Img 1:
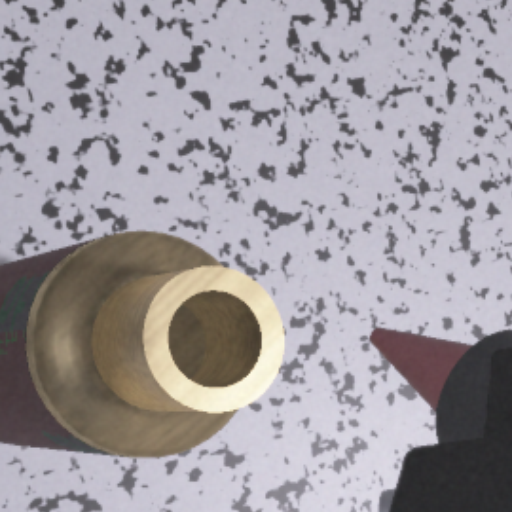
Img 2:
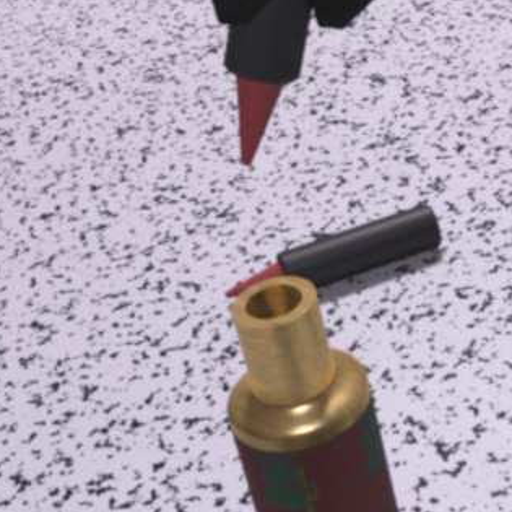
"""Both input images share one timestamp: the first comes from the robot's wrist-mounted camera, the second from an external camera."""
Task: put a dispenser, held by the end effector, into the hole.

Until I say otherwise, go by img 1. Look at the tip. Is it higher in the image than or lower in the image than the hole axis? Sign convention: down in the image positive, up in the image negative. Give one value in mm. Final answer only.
+1.1
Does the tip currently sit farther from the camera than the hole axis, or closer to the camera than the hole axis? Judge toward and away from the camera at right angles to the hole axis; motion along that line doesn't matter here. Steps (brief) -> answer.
Img 1: tip at (377, 336), hole at (215, 339)
Img 2: tip at (246, 164), hole at (273, 301)
Let g be the gap along the axis, d the offset away from img 1's camera, and s the offset downward in img 1
s ≈ 1.1 mm
In img 1 it looks 18.4 mm out along the axis: 0.36 g + 0.93 d - 0.01 s = 18.4
In img 2 it looks 30.4 mm out along the axis: 0.83 g + 0.55 d - 0.05 s = 30.4
Solving: g = 31.7 mm, d = 7.5 mm
So: Farther
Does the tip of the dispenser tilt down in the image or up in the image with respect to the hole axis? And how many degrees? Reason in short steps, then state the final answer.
Tip at (377, 336)
10 mm back along its center line: (429, 365)
If it were straight, that would be at (418, 333)
The difference has a component of 32.7 px down in the image
At about 8.87 px/mm, that's 32.7 / 8.87 = 3.7 mm
Its back end leans asin(3.7 / 10) = 22° that way, so its tip points up in the image
So: 22° up
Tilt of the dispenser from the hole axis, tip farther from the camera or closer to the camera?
Closer
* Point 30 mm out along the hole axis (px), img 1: (312, 331)
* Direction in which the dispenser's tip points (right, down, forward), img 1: [-0.69, -0.37, 0.62]
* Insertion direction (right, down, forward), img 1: [-0.59, -0.02, 0.81]
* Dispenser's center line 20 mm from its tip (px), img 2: (260, 76)
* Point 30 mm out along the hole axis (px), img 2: (244, 188)
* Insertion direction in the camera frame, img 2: [0.12, 0.87, 0.47]
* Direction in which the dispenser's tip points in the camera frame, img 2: [-0.21, 0.95, 0.25]
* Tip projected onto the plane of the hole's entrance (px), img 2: (276, 282)
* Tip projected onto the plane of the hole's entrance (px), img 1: (269, 343)
